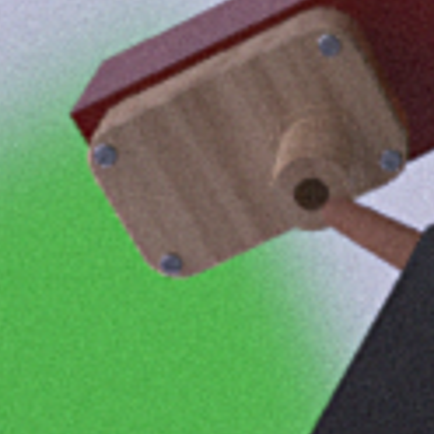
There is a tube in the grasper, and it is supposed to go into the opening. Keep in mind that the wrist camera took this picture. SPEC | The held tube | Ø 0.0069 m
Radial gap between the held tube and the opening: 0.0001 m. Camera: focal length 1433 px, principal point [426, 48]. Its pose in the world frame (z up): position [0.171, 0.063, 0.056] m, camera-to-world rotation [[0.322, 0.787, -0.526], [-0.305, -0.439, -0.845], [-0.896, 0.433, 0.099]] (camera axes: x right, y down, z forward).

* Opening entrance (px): [311, 194]
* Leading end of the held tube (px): [340, 213]
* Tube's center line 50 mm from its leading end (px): [391, 240]
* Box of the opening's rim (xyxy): [293, 177, 329, 211]
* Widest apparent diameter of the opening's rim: 36 px
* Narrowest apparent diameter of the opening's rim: 33 px
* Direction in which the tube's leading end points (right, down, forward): [-0.22, 0.02, 0.97]
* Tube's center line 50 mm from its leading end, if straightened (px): [331, 334]
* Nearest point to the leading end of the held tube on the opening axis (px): [310, 202]
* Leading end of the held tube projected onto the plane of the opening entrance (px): [340, 204]

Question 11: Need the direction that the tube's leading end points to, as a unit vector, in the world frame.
[-0.57, -0.76, 0.31]

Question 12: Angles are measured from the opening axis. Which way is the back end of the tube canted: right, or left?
It's canted right.

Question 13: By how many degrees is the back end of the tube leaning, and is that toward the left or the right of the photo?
9°, toward the right.

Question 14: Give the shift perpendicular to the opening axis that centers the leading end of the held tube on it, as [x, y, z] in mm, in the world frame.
[-3.1, 3.4, 4.1]

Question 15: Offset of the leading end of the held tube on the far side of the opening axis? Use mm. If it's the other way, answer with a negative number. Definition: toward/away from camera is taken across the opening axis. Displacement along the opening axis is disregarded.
1.7

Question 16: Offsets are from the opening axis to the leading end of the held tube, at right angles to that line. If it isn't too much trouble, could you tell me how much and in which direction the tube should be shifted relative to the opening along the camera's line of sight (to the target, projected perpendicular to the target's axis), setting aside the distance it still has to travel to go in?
1.7 mm toward the camera

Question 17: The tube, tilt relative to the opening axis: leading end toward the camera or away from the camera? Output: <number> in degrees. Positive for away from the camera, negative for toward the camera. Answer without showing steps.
19

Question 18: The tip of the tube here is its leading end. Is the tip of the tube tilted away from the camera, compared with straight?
Yes

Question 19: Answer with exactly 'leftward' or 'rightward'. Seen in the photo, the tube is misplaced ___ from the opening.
rightward

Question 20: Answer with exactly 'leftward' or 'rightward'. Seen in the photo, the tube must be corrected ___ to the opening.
leftward

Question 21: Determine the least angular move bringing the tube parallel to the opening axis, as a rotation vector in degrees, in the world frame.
[12, -13, -11]
